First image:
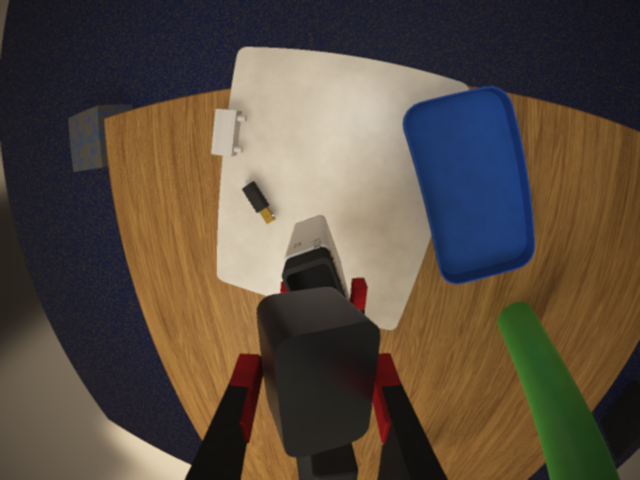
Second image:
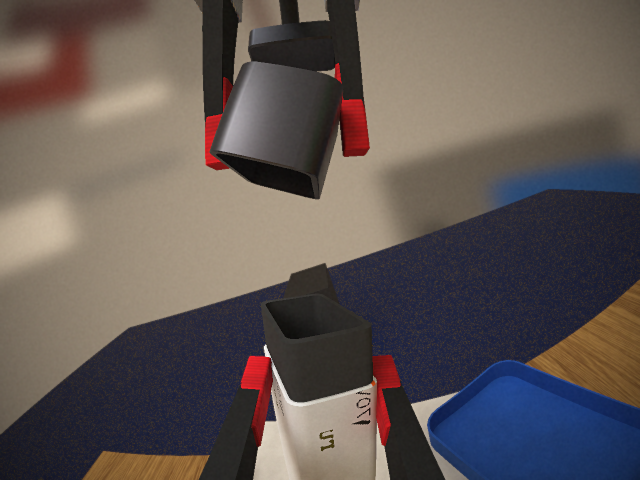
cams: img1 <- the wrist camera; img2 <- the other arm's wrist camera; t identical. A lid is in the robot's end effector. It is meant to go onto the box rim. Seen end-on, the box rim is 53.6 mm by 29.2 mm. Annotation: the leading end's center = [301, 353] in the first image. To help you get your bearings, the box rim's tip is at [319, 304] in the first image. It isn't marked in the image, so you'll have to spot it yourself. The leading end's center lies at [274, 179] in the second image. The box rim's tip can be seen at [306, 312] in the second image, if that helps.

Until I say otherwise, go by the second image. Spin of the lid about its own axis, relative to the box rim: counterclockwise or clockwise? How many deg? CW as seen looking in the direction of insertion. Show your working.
Across its leading end, its midline runs from [231, 169] to [319, 191]
Matched to the box rim, that would run from [229, 167] to [316, 193]
So it's rolled about 20° clockwise
So: clockwise, 20°
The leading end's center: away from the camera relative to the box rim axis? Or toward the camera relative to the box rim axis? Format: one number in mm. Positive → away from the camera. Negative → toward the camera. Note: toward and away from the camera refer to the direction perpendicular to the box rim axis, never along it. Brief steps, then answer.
The second image: leading end at [274, 179], box rim at [306, 312]
The first image: leading end at [301, 353], box rim at [319, 304]
Let g be the gap along the axis, d the offset away from the second image's camera, and s the offset to the right in the second image
s ≈ -7.9 mm
In the second image it looks 49.4 mm out along the axis: 0.95 g + 0.3 d + 0.01 s = 49.4
In the first image it looks 21.1 mm out along the axis: 0.48 g - 0.88 d - 0.08 s = 21.1
Solving: g = 50.7 mm, d = 4.4 mm
So: 4.4
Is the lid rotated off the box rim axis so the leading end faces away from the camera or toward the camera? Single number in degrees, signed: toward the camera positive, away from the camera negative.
0
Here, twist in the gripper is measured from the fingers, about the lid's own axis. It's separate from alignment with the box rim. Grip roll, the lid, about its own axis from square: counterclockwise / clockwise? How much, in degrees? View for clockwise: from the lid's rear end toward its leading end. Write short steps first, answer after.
Across its leading end, its midline runs from [231, 169] to [319, 191]
Square in the fingers, that would run from [231, 170] to [319, 191]
So it's rolled about 1° counterclockwise
So: counterclockwise, 1°
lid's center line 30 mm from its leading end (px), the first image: [328, 398]
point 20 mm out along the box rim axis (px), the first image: [320, 322]
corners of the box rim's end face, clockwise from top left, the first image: [279, 272], [328, 255], [356, 332], [312, 345]
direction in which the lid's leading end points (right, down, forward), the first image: [-0.35, -0.21, 0.91]
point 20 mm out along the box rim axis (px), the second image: [302, 260]
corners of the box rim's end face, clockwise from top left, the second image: [259, 301], [320, 292], [376, 326], [284, 345]
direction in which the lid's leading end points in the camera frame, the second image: [-0.26, 0.97, 0.01]
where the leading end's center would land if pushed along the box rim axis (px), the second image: [285, 311]
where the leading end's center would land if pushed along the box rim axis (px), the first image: [305, 299]
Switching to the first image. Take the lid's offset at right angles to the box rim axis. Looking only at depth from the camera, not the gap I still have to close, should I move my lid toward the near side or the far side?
Toward the far side.
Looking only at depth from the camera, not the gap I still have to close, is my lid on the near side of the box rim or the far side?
It's on the near side.
